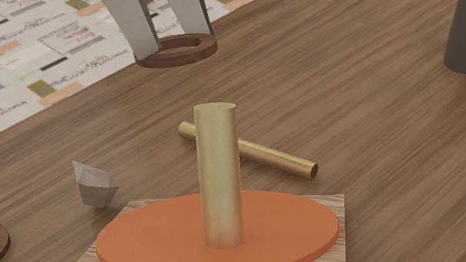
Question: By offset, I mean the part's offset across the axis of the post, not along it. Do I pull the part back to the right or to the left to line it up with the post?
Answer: right
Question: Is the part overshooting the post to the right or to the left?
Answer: left
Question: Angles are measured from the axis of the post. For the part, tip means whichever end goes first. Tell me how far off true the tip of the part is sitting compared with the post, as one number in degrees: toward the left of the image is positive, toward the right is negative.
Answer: -7.1°
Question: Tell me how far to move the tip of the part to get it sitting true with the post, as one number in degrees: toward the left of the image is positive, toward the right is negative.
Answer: 7.1°
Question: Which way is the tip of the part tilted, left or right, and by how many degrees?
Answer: Right, 7.1 degrees
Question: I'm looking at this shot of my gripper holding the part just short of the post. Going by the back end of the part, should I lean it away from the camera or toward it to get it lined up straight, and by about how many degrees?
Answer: Away from the camera, 9.2°
